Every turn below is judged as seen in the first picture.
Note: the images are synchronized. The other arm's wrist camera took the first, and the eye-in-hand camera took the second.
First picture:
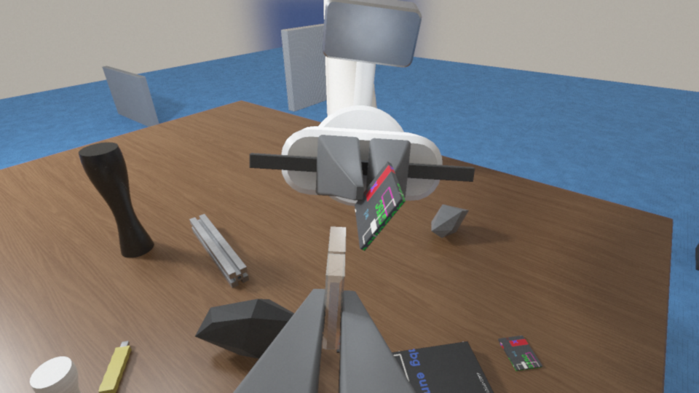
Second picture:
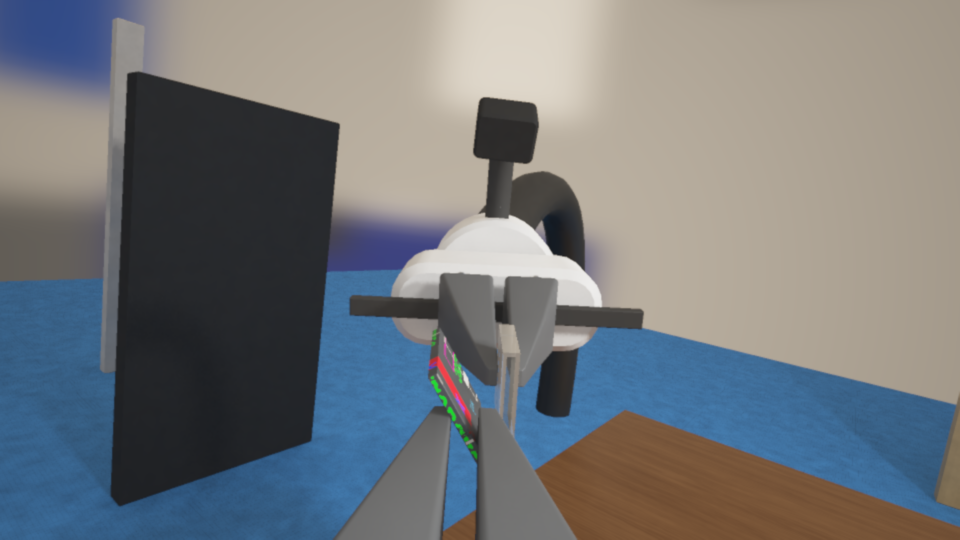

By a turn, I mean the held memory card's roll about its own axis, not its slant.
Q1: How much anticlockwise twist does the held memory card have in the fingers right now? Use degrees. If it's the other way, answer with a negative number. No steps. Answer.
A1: -30
